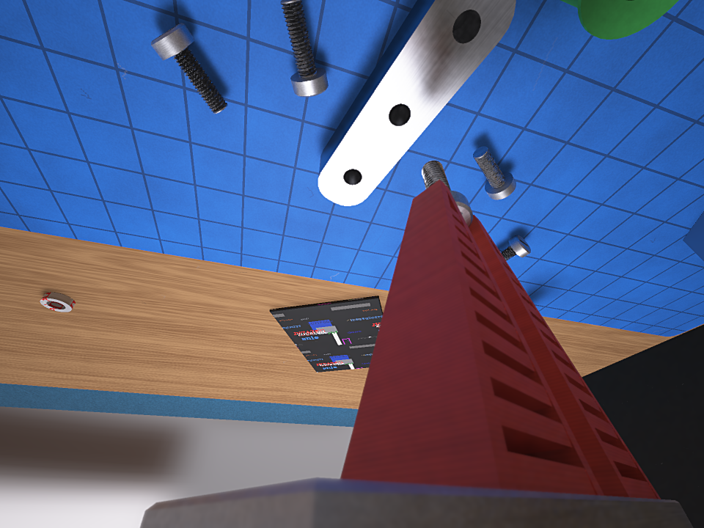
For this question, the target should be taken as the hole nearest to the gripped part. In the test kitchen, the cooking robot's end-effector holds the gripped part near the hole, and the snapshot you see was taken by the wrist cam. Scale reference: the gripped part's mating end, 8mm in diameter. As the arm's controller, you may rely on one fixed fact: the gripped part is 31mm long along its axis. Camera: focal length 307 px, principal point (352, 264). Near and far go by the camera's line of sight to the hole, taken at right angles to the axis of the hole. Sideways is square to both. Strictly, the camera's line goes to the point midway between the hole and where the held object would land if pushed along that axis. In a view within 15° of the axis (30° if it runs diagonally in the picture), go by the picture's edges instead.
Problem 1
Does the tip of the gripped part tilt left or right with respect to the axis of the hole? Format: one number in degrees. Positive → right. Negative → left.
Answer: 1

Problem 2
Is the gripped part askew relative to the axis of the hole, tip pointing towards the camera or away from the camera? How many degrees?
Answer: Away, 2 degrees

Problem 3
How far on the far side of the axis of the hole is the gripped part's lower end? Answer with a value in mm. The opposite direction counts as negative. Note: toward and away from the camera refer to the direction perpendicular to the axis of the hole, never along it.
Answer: 10.1

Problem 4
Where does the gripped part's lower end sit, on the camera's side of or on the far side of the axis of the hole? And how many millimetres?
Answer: Far side, 10.1 mm

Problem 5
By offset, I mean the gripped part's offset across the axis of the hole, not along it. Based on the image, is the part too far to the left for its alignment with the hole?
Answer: No

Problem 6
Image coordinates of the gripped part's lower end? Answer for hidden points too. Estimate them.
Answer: (432, 169)

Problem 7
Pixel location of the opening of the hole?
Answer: (399, 115)

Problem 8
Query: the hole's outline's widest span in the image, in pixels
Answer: 24 px

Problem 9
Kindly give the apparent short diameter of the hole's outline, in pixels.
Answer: 21 px

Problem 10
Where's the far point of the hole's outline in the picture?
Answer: (402, 125)

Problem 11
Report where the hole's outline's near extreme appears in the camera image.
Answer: (396, 104)

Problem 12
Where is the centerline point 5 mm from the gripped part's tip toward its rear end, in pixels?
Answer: (434, 176)

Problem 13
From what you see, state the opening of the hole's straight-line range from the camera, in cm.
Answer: 14.5 cm

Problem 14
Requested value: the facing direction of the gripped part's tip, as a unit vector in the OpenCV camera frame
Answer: [0.02, -0.74, 0.67]

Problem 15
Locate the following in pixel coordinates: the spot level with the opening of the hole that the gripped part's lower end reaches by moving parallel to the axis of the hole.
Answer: (419, 131)

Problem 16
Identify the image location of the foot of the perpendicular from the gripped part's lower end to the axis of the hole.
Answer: (409, 152)
